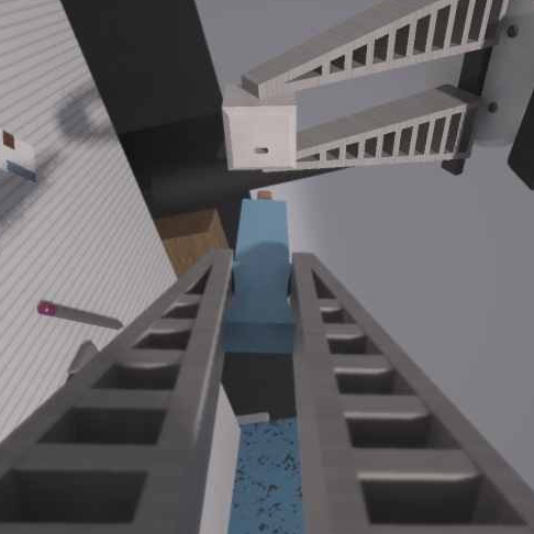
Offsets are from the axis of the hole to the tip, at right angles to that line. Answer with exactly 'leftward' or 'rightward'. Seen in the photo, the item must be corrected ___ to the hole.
leftward

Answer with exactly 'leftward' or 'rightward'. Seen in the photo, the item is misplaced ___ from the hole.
rightward

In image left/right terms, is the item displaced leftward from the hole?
No

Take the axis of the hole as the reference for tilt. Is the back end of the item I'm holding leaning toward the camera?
Yes.

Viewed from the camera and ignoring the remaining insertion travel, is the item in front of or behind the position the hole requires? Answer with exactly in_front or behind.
behind
